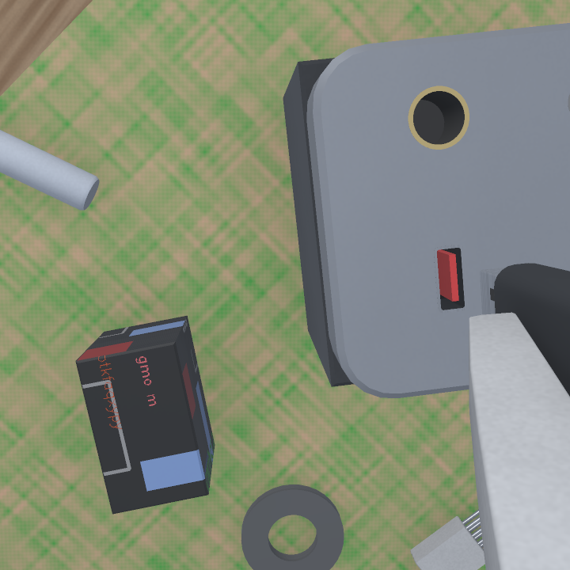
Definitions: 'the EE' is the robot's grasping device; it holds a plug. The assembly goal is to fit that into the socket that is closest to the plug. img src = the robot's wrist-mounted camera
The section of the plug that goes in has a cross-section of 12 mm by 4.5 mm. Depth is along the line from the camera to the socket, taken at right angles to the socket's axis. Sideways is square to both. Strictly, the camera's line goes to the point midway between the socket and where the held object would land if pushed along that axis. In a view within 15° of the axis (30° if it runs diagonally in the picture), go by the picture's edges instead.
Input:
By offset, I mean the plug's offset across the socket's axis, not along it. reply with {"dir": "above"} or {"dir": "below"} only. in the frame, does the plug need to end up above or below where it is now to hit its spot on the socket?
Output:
{"dir": "above"}
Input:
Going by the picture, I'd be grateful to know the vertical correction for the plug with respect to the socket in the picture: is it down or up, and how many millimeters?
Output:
Up, 1 mm
